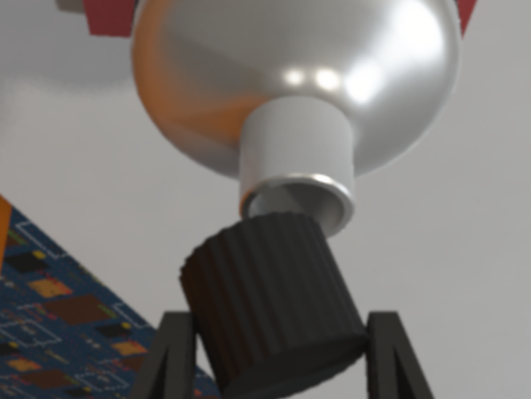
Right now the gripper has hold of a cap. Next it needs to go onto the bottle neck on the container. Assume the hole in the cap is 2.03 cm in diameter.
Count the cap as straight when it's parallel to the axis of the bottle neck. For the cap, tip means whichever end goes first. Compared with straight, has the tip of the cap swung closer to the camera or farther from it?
closer
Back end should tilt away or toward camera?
toward
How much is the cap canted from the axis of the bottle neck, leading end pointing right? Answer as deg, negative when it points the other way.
-21
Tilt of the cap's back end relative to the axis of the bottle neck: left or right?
right
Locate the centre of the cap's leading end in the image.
(251, 258)
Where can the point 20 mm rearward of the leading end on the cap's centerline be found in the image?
(294, 365)
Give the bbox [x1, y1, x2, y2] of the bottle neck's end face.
[239, 175, 355, 245]
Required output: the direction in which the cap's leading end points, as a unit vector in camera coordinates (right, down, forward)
[-0.35, -0.89, 0.29]
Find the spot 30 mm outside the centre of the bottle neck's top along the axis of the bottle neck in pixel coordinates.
(298, 377)
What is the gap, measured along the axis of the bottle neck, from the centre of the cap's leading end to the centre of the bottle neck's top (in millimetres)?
9 mm
